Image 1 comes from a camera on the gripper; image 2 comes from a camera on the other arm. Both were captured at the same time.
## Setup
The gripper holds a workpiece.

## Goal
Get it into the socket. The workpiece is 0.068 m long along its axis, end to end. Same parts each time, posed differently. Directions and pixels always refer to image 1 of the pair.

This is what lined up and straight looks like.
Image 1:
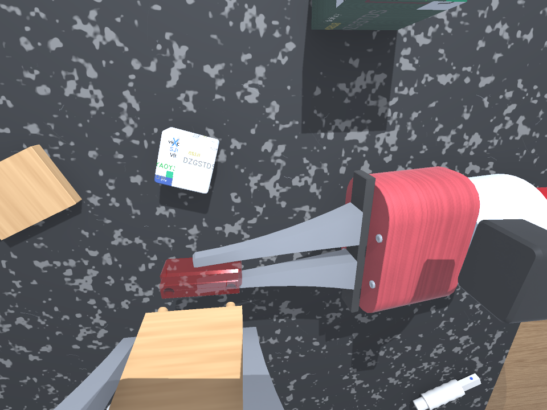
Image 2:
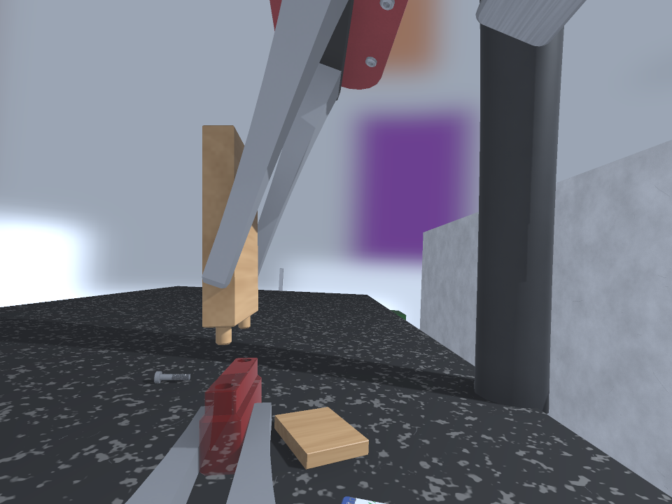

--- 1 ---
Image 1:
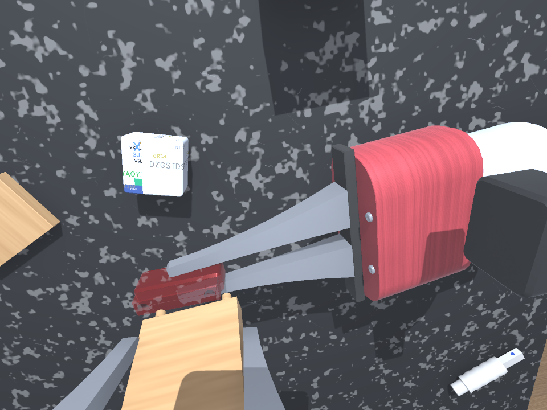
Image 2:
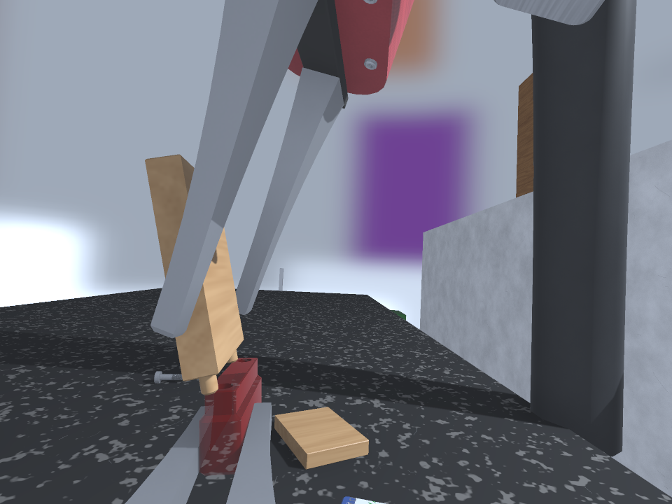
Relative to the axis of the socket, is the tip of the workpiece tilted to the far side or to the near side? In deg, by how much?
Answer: Near side, 8 degrees
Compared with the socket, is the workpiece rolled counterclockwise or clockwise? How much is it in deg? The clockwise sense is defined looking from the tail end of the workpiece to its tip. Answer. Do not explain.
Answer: Counterclockwise, 2 degrees
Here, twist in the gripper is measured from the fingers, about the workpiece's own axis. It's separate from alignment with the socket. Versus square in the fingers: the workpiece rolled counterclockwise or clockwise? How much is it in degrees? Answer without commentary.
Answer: Counterclockwise, 11 degrees
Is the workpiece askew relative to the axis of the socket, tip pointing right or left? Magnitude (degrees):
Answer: Left, 5 degrees
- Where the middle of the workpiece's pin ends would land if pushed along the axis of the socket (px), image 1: [194, 301]

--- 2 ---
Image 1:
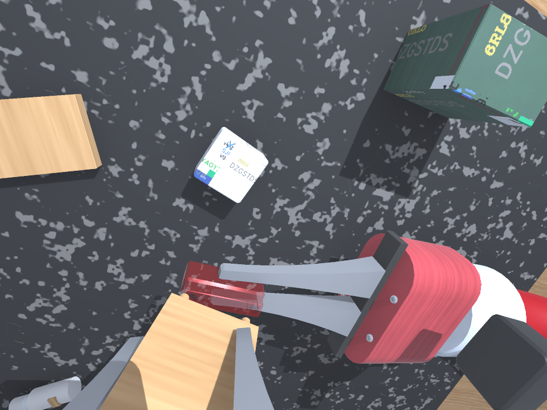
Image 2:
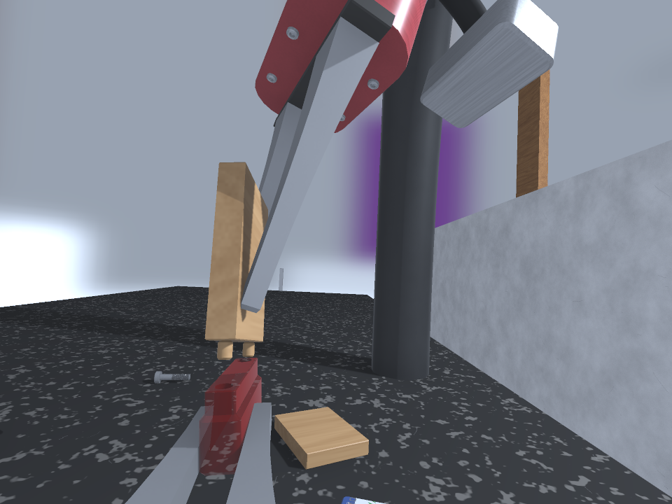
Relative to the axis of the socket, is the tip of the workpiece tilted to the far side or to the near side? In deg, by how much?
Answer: Far side, 4 degrees
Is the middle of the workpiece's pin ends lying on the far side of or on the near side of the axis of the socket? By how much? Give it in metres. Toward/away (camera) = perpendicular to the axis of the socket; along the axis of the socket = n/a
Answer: Near side, 0.0010 m
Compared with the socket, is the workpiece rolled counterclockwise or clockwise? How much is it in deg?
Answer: Clockwise, 3 degrees
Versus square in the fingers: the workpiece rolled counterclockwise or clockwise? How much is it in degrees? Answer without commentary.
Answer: Clockwise, 24 degrees
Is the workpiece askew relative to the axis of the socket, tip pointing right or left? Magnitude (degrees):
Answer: Right, 11 degrees
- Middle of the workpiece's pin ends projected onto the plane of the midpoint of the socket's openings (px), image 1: [216, 303]
